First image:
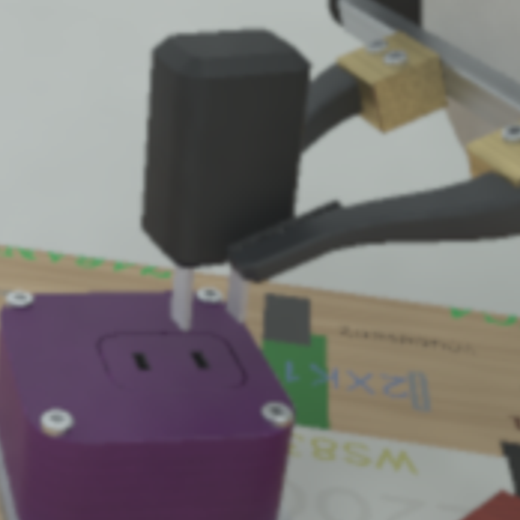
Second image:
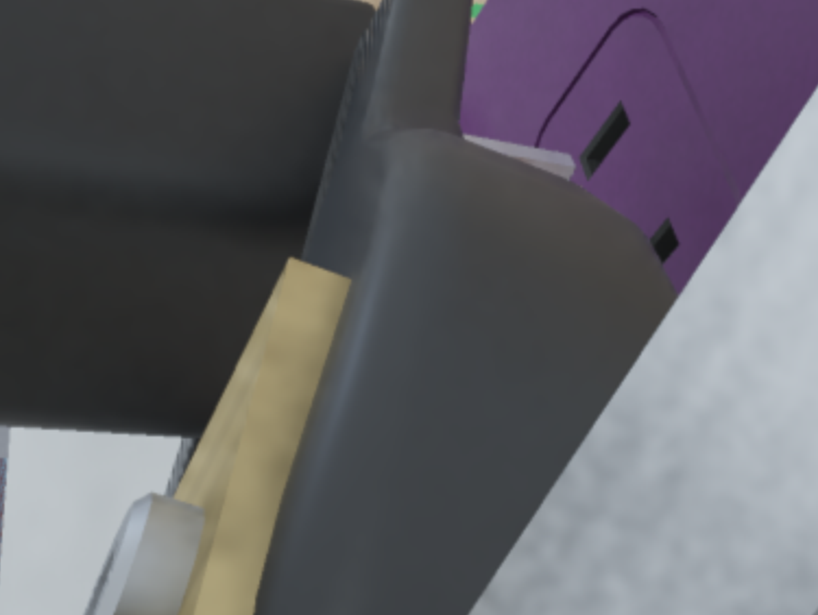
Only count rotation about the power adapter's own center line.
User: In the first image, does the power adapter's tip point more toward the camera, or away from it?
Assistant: away
